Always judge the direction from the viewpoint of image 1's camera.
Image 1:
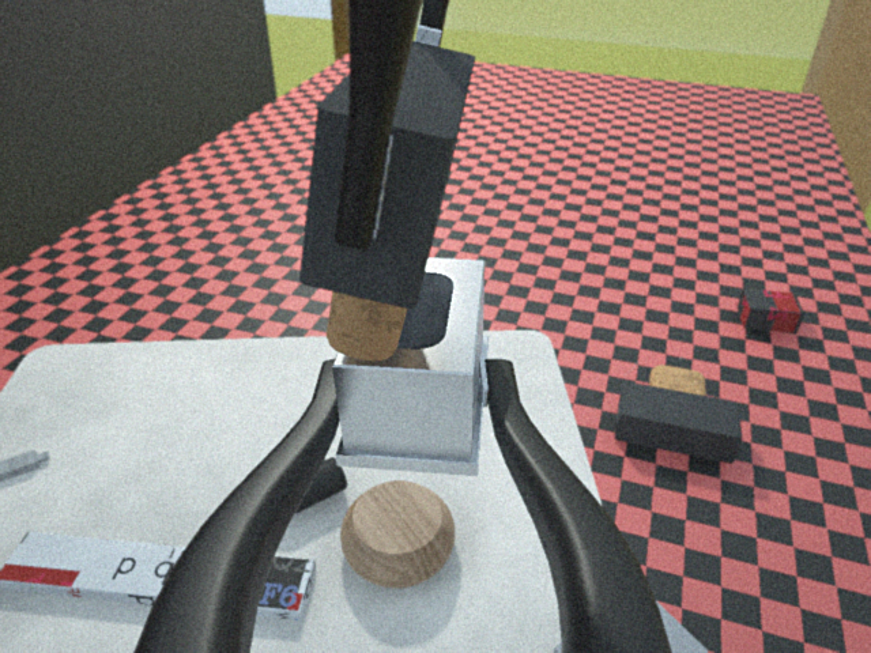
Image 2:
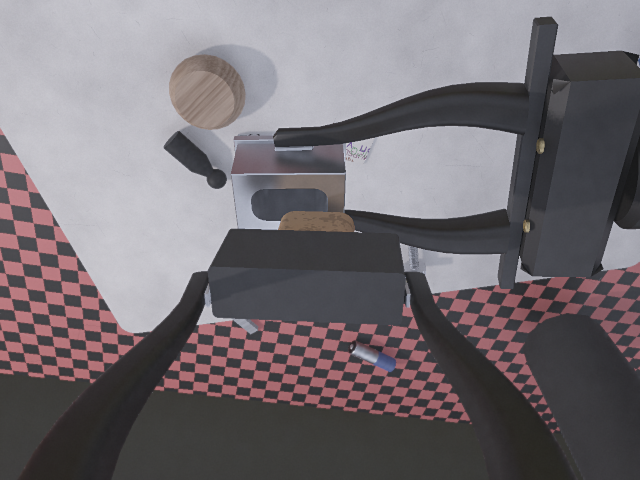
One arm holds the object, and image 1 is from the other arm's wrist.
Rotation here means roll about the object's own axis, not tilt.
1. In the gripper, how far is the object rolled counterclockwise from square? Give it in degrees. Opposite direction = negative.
0
